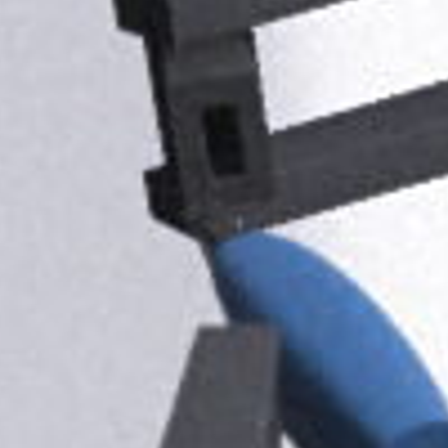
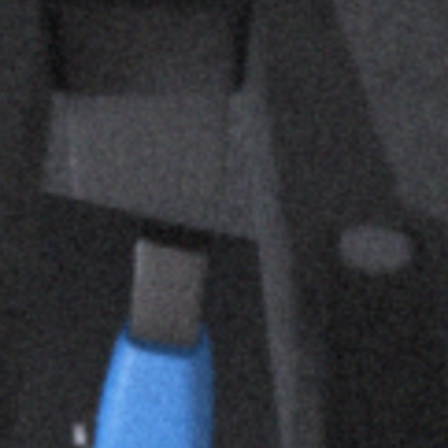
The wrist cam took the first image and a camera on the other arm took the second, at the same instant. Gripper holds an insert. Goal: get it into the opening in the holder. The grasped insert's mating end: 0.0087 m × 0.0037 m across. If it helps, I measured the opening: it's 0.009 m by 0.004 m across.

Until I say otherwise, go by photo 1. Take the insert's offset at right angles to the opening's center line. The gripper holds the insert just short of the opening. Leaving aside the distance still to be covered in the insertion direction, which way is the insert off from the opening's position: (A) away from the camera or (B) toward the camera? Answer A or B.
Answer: A
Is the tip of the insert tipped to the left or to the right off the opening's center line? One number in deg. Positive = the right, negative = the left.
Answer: -8.9
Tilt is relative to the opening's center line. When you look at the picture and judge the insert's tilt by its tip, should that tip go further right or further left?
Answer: The tip should go further right.
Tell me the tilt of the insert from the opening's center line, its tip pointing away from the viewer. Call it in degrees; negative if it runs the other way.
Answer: 2.3
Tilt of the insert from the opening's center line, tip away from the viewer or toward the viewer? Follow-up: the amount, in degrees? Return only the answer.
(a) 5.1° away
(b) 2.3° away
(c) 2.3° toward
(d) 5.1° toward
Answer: b
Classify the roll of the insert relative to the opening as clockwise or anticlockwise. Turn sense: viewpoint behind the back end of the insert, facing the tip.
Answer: anticlockwise
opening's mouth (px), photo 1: (222, 143)
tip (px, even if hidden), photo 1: (212, 236)
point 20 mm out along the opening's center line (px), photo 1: (238, 195)
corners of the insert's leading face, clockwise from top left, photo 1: (184, 209), (214, 196), (240, 262), (211, 275)
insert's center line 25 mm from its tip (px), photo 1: (269, 301)
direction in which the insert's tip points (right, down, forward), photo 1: [-0.29, -0.33, 0.90]
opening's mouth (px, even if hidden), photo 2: (148, 154)
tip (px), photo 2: (174, 238)
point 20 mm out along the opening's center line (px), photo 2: (148, 251)
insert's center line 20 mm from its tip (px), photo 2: (163, 339)
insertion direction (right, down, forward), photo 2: [0.00, -0.64, -0.77]
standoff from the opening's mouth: 22.7 mm
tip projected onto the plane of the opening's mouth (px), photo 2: (176, 127)
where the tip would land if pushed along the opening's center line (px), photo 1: (196, 173)
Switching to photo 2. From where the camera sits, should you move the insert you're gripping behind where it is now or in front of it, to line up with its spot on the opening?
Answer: In front
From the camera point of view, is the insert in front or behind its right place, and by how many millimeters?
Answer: Behind, 3.7 mm
